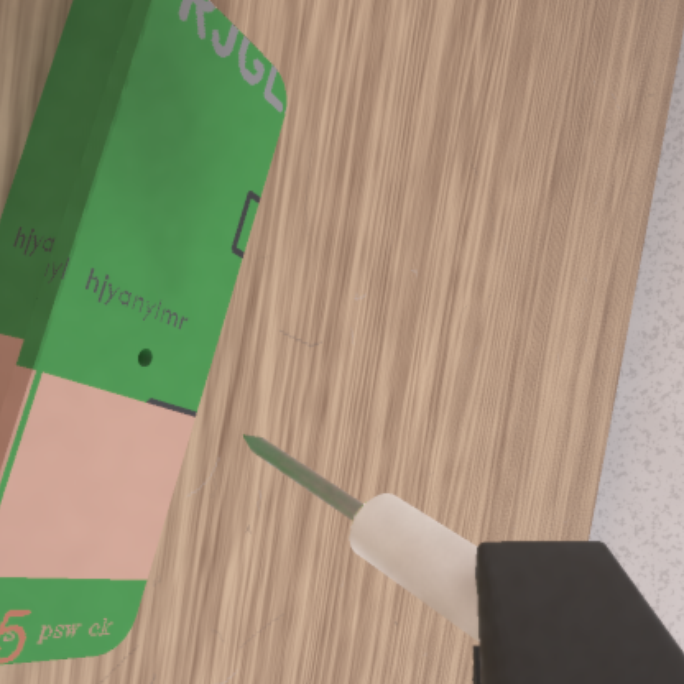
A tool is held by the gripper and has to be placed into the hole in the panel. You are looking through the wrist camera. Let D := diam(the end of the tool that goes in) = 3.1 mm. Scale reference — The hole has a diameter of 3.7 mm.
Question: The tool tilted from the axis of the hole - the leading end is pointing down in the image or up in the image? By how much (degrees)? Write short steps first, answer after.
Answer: Leading end at x=243, y=435
50 mm back along its center line: x=438, y=566
If it were straight, that would be at x=499, y=501
The difference has a component of 71.6 px down in the image
At about 6.9 px/mm, that's 71.6 / 6.9 = 10.4 mm
Its tail end leans asin(10.4 / 50) = 12° that way, so its leading end points up in the image
So: up, 12 degrees
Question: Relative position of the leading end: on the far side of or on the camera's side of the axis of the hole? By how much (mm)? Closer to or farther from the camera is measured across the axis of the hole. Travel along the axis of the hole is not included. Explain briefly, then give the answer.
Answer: Leading end at x=243, y=435, hole at x=145, y=357
Gap along the axis ≈ 28.8 mm
Pushed straight in, it lands at x=128, y=405
Its miss has a component of 4.0 px towards the camera
Scale that way ≈ 3.89 px/mm
Offset = 4.0 / 3.89 = 1.0 mm
So: camera's side, 1.0 mm
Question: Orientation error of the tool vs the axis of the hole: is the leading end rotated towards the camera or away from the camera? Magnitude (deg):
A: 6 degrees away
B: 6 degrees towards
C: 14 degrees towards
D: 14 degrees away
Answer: D
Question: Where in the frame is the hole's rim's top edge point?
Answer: x=147, y=348
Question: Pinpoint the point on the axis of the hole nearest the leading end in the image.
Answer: x=260, y=383
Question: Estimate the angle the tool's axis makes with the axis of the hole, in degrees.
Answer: 18 degrees
